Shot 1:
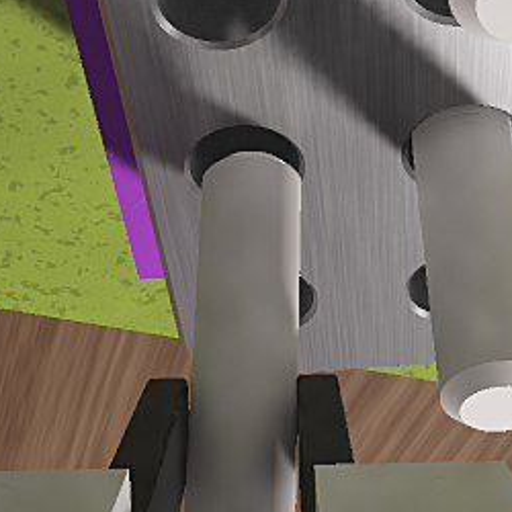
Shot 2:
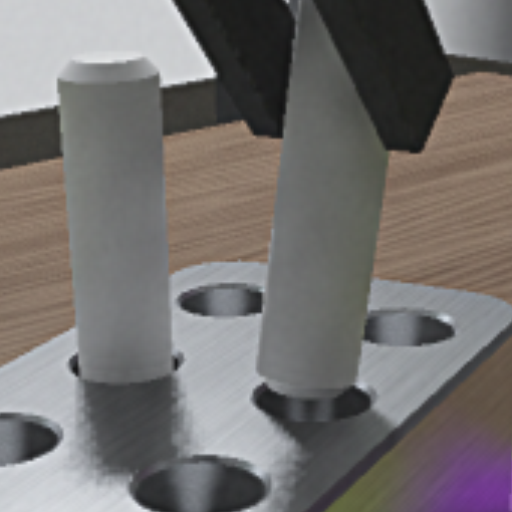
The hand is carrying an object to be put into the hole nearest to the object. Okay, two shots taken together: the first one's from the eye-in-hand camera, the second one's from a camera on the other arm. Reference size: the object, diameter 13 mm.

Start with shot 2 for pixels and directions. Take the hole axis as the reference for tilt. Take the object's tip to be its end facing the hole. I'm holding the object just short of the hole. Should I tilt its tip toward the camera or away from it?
Away from the camera.
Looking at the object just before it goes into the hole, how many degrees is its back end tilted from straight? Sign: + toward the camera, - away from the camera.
-8°
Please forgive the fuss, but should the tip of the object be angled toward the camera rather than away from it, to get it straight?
No
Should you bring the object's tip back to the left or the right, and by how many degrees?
The right, 7°
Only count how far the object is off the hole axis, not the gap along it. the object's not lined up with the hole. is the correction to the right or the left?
to the right
